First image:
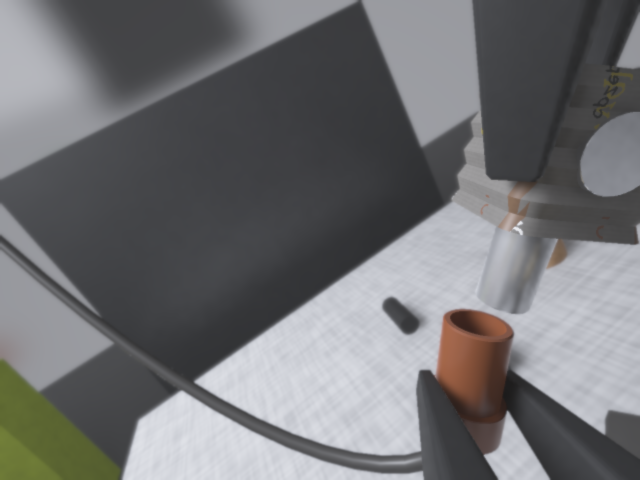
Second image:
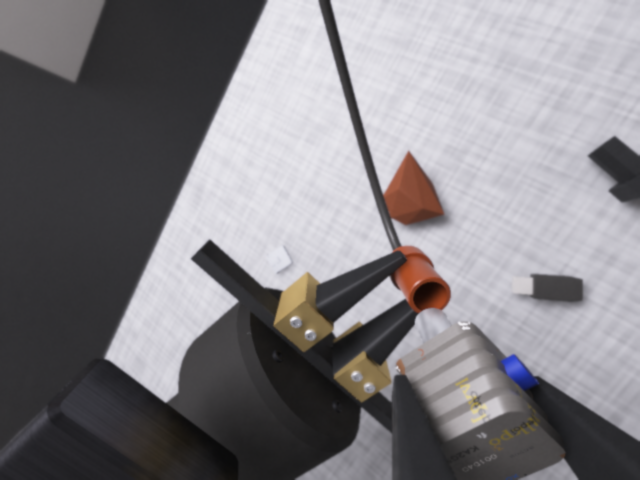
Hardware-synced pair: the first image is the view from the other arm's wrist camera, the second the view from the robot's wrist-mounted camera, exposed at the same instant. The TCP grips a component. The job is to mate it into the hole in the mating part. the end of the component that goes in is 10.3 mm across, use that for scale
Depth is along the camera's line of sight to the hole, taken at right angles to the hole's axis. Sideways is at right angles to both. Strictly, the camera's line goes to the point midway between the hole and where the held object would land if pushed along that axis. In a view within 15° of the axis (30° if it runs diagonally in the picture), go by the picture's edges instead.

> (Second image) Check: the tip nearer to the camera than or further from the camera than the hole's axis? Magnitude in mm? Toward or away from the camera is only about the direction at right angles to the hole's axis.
further, 2 mm

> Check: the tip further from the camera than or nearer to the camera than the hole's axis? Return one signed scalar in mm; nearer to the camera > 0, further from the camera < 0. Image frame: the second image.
-2

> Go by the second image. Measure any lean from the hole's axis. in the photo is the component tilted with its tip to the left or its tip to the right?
right

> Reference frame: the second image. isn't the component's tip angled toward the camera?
yes

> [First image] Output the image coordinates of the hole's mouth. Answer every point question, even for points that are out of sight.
(477, 322)

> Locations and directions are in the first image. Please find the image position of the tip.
(501, 300)

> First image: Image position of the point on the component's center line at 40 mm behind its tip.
(573, 95)

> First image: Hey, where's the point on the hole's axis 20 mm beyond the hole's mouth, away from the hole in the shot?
(490, 239)

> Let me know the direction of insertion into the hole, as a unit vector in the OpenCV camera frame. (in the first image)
[-0.02, 0.97, 0.25]

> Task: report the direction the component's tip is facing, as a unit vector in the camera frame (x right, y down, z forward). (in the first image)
[-0.09, 0.93, 0.36]

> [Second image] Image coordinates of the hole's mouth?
(430, 297)

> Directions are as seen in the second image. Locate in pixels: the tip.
(430, 320)

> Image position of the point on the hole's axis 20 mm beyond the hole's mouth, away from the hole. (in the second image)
(455, 330)

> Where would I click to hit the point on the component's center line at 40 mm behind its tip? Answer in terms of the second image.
(488, 444)

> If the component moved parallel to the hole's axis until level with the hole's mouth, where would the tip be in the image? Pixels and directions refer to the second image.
(422, 308)

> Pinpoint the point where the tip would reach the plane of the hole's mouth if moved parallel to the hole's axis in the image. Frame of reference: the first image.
(495, 333)
